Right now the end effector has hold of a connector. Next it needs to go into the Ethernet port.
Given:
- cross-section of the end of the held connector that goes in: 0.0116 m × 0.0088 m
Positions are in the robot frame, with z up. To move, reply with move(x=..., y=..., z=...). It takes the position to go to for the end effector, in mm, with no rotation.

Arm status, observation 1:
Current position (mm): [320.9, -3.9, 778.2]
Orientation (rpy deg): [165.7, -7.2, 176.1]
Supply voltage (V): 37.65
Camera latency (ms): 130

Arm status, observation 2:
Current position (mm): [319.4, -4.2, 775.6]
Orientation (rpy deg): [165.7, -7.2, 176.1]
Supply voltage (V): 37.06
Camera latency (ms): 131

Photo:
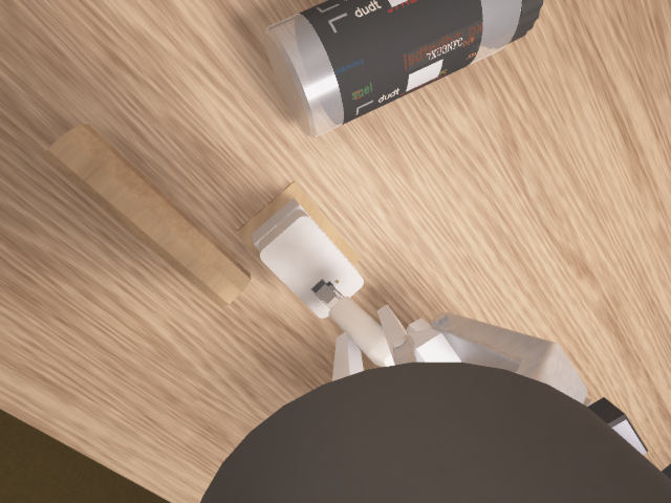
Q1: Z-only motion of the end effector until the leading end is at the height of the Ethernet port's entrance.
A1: move(x=319.4, y=-4.2, z=771.6)

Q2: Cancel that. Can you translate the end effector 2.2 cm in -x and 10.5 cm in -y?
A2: move(x=297.4, y=-109.2, z=775.6)

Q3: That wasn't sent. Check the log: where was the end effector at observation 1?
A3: [320.9, -3.9, 778.2]
